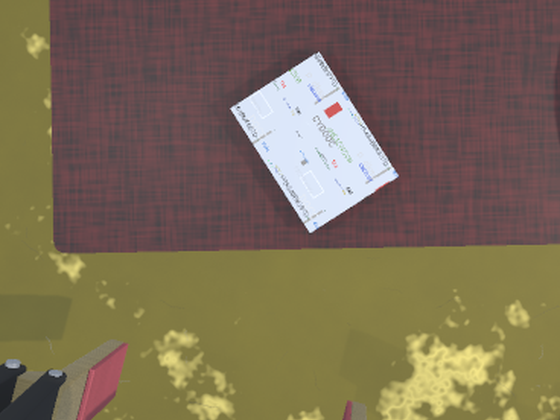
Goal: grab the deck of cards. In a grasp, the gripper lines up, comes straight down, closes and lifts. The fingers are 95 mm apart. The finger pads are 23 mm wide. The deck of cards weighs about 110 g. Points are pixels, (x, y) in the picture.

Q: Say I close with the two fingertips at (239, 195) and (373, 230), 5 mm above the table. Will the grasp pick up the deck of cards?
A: No
